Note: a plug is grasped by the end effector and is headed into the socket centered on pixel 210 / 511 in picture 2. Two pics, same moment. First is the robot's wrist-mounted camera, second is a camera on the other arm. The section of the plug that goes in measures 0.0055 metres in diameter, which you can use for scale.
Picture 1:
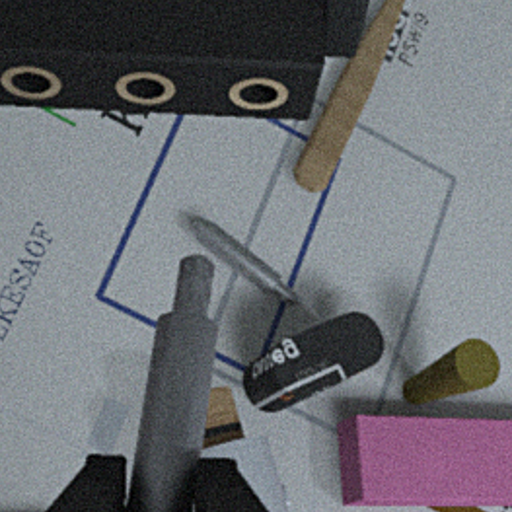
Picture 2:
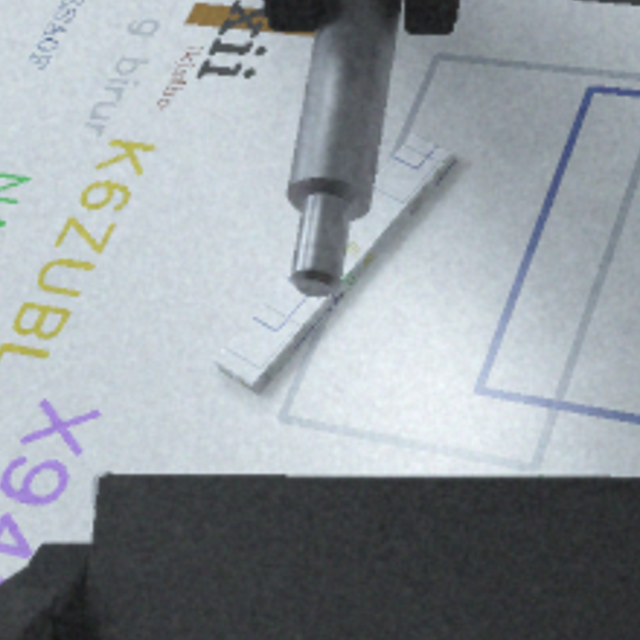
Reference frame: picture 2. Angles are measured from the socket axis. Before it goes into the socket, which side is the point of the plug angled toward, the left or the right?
It's angled toward the left.
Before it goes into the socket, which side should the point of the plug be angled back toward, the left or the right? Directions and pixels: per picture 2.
It should be angled back toward the right.
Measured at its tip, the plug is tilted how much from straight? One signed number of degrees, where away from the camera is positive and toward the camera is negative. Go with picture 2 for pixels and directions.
+6°
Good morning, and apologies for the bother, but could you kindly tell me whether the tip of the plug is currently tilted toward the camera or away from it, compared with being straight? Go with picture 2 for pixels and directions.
Away
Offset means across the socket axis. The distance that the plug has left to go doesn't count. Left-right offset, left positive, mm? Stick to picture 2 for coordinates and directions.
-9 mm
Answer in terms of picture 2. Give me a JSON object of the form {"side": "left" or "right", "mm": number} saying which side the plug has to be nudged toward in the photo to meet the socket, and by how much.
{"side": "left", "mm": 9}
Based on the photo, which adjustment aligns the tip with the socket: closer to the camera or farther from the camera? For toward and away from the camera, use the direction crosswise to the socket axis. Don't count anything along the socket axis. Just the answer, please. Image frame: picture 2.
Closer
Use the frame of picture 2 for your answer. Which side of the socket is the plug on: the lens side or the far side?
the far side
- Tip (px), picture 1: [197, 260]
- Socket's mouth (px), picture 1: [258, 94]
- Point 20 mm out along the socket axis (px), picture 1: [257, 210]
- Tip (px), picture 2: [314, 289]
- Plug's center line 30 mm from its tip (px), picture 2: [352, 58]
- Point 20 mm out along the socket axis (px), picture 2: [224, 334]
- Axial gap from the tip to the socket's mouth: 27 mm
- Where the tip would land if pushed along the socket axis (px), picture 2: [304, 524]
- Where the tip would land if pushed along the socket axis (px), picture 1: [202, 100]
